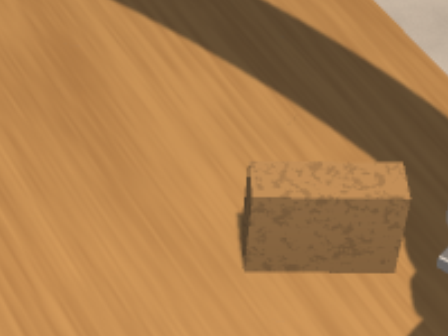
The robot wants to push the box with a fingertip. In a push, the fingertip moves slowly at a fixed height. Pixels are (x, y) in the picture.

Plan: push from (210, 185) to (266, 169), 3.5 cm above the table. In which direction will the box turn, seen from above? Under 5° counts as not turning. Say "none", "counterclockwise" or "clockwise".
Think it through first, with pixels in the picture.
In the picture, it goes mostly right.
The center of mass is at (322, 217). Projected to the push's height, it's at (326, 192).
The push's line passes above the center of mass.
Pushing right, above the center of mass, turns it clockwise.
Answer: clockwise
